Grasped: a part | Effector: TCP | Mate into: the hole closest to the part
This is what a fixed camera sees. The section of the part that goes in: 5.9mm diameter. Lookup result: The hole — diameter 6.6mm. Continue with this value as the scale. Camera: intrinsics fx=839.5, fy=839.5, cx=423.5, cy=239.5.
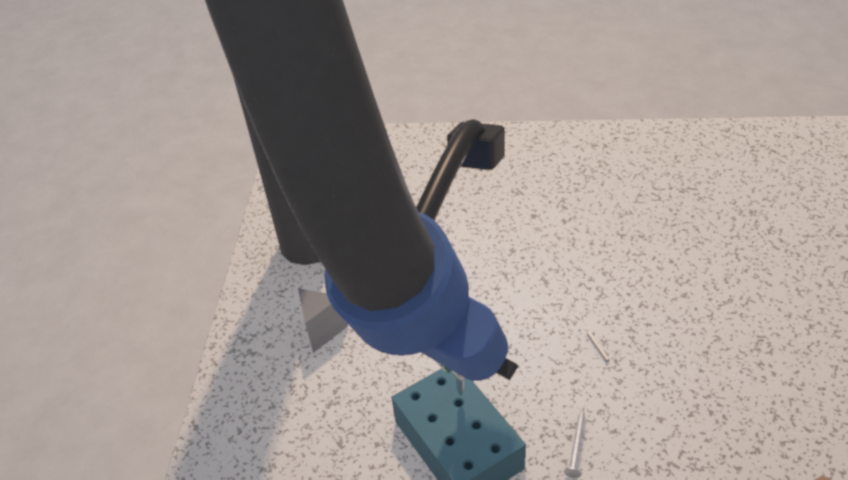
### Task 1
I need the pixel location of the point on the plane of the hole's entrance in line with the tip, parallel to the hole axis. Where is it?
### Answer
(461, 400)
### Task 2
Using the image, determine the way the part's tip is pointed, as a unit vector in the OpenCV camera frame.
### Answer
[0.07, 0.70, 0.71]
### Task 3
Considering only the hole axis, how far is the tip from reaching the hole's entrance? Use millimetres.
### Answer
6.3 mm
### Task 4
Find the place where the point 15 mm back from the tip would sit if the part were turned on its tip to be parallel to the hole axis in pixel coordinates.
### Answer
(460, 384)
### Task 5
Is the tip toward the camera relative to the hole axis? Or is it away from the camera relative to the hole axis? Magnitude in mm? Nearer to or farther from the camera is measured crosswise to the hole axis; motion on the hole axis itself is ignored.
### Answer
away, 1.9 mm
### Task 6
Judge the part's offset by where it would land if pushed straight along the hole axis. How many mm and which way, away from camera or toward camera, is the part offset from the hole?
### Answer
1.9 mm away from the camera.
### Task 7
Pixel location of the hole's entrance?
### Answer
(458, 402)
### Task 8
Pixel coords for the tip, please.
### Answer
(460, 395)
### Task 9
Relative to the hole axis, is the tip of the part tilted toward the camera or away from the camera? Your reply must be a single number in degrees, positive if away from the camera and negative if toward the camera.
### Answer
0
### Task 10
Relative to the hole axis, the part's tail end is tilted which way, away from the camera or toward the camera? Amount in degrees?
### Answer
0 degrees
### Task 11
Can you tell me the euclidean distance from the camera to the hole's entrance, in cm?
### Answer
64.7 cm
